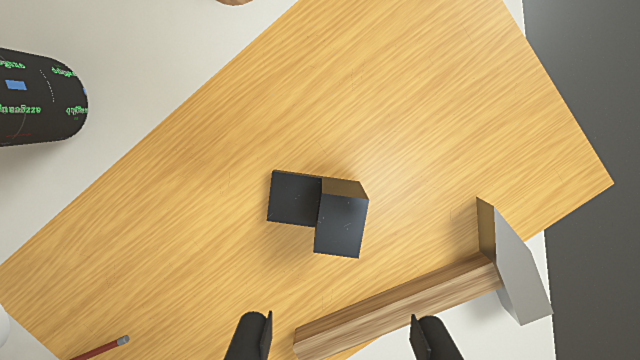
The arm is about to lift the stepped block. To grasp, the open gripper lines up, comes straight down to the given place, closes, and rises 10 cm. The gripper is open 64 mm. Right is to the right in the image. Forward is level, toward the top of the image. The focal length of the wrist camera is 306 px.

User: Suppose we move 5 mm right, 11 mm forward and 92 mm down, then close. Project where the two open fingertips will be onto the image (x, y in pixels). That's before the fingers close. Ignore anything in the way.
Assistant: [299, 229] and [384, 230]

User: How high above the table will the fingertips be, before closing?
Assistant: 70 mm

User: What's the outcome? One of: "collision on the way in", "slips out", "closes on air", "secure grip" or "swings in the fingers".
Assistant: closes on air

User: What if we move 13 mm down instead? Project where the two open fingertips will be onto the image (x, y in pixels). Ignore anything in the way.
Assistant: [276, 306] and [403, 309]

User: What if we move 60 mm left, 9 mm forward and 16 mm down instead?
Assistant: [160, 286] and [285, 289]
